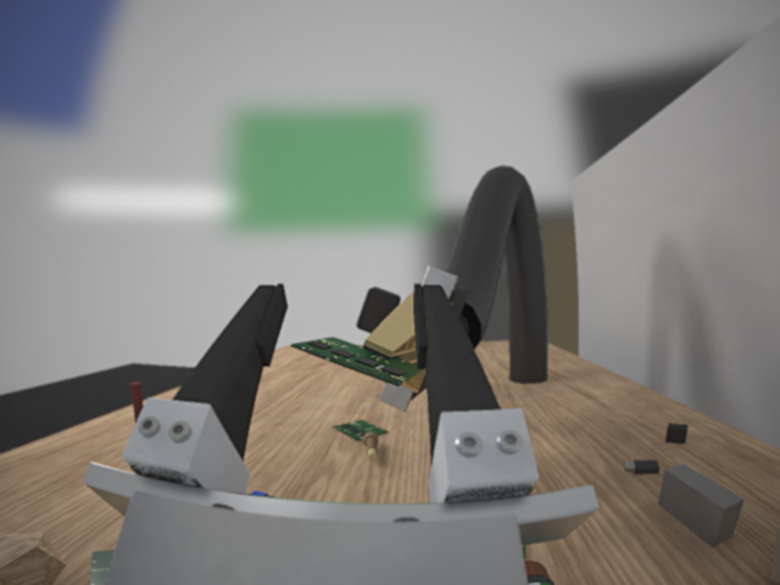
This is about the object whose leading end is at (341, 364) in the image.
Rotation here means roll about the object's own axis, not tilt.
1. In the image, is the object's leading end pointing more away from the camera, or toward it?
toward
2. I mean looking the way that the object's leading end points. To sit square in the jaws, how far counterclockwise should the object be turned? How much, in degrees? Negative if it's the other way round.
6
